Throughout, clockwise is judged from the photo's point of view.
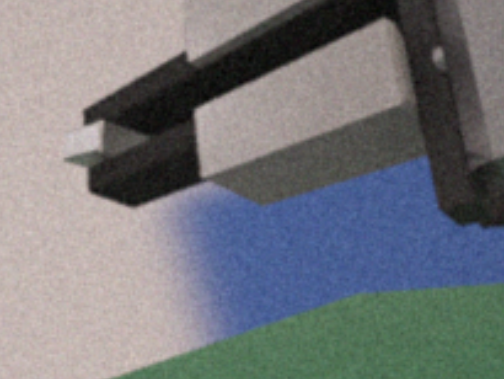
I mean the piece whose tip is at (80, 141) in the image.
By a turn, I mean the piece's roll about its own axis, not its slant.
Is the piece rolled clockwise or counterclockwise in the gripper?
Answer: clockwise
